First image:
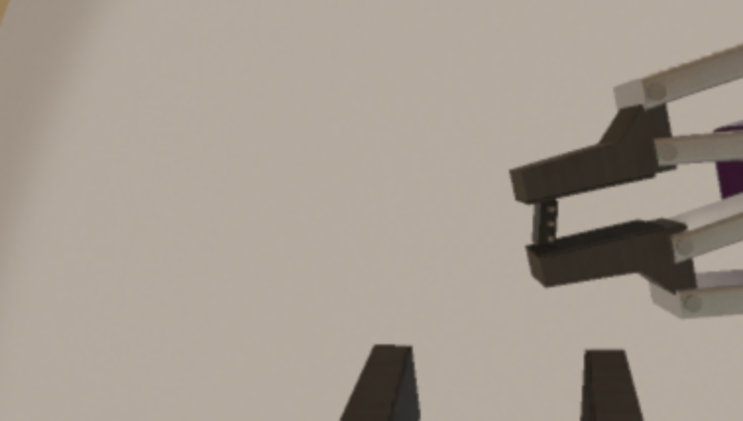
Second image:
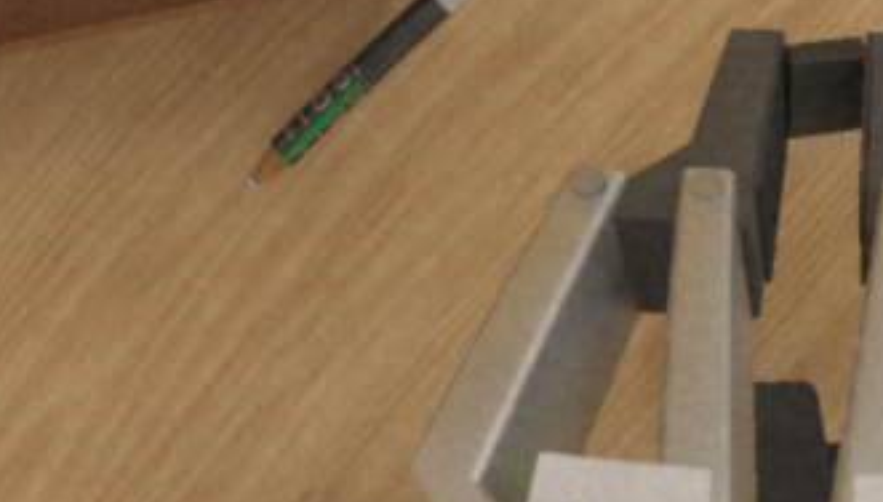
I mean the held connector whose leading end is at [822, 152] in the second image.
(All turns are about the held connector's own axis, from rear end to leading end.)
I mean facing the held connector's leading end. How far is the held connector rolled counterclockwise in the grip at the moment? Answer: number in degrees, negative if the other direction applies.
-16

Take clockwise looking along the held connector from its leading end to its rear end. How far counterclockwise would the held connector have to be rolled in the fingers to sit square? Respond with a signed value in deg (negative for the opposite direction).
16

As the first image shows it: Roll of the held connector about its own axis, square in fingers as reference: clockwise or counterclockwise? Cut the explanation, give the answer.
clockwise

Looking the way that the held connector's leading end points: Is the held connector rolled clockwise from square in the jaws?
no
